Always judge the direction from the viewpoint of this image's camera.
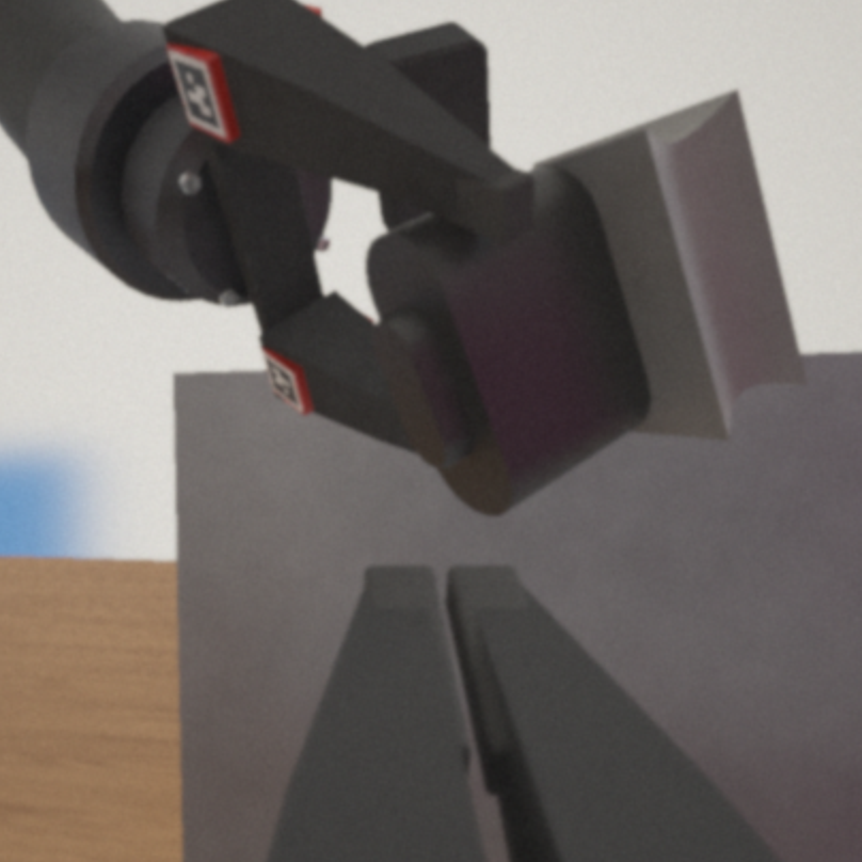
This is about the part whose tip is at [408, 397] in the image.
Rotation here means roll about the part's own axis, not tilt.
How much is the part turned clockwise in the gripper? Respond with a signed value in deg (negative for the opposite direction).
-31
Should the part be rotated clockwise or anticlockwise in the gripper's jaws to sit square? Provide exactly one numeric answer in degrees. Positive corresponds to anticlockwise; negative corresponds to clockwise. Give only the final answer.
-31
